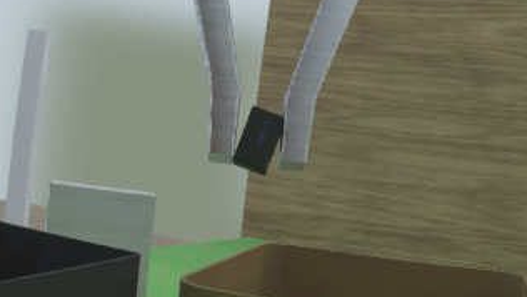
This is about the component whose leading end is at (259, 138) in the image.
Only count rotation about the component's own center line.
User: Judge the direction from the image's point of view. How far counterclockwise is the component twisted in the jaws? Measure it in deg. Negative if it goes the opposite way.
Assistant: -15

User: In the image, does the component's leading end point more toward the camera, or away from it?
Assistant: toward

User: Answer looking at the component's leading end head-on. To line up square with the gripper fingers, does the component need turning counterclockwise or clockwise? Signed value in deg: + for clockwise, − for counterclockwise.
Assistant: -15

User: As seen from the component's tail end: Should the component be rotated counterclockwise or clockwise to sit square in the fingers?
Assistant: clockwise

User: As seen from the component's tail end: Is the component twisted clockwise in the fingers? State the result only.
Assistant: no
